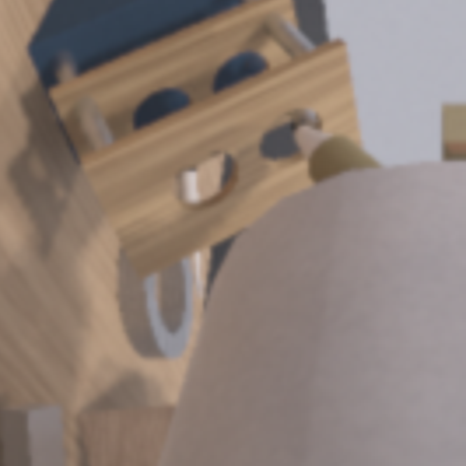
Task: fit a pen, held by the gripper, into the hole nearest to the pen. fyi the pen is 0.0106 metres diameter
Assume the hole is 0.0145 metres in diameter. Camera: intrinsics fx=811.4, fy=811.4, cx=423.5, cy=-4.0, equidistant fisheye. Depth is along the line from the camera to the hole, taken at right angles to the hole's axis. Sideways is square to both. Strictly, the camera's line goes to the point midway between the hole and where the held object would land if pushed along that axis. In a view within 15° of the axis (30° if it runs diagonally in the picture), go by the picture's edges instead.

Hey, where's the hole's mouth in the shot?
[291, 138]
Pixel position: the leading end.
[292, 124]
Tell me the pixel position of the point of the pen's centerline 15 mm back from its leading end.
[330, 159]
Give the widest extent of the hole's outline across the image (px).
71 px
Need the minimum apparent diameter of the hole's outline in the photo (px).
49 px
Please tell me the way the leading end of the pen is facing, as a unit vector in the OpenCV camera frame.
[-0.59, -0.30, 0.75]
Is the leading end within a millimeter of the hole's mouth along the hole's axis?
Yes
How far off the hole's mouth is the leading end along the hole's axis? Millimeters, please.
0.2 mm
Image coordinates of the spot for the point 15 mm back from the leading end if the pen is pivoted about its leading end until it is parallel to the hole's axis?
[330, 168]
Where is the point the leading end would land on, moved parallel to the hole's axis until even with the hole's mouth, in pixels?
[292, 124]
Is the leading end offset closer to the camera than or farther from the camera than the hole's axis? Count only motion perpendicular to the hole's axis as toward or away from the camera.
Closer
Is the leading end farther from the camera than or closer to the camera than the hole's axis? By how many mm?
Closer, 3.1 mm
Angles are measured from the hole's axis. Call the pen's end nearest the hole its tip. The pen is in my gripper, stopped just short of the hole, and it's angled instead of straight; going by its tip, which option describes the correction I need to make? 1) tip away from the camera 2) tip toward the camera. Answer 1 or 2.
2
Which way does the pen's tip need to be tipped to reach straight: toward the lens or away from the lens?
Toward the lens, by 7.0°.
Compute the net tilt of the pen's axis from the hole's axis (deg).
8.1°
